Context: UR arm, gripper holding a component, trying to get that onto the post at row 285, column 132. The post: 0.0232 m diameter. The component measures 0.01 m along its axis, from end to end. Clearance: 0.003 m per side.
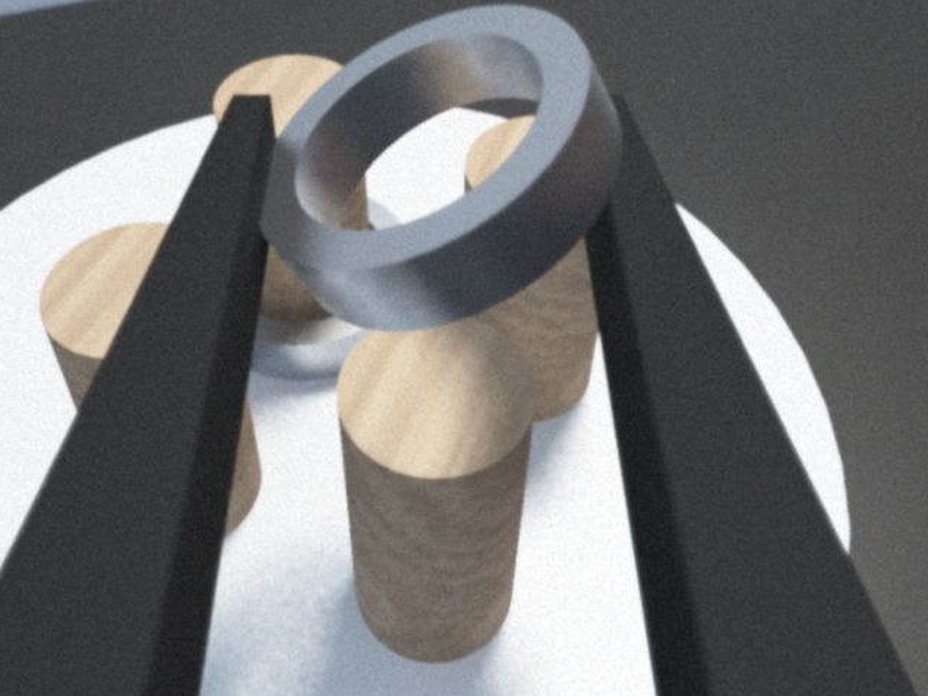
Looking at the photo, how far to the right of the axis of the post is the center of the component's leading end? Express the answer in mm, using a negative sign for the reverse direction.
39
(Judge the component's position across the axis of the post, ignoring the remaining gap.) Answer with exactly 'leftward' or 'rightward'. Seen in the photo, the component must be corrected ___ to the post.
leftward
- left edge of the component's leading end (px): (303, 269)
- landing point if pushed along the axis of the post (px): (451, 314)
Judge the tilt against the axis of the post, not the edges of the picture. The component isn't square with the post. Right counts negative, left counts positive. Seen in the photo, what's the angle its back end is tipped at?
25.4°
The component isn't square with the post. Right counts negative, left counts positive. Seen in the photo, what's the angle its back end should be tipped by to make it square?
-25.4°
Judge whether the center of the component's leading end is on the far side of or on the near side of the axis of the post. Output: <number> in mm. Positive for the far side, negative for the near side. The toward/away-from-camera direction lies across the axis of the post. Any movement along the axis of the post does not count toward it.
-13
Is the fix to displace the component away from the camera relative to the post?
Yes
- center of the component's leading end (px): (454, 188)
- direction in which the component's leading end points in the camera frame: [0.44, 0.69, 0.57]
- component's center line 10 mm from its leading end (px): (414, 125)
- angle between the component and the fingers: 91.3°
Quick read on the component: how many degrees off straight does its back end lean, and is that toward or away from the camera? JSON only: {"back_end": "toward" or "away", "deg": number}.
{"back_end": "away", "deg": 7.0}
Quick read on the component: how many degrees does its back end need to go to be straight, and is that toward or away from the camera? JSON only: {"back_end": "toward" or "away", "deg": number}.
{"back_end": "toward", "deg": 7.0}
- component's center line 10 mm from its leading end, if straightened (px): (456, 118)
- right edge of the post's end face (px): (223, 271)
